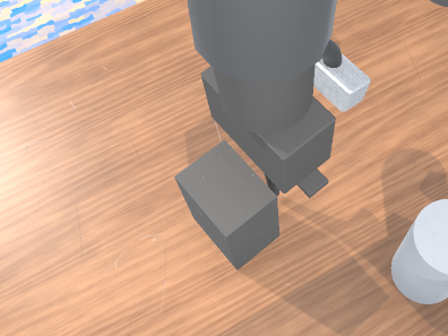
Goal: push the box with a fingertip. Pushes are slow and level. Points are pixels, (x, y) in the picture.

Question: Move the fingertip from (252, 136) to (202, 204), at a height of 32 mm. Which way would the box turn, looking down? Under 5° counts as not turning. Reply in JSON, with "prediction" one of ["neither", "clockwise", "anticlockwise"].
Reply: {"prediction": "anticlockwise"}
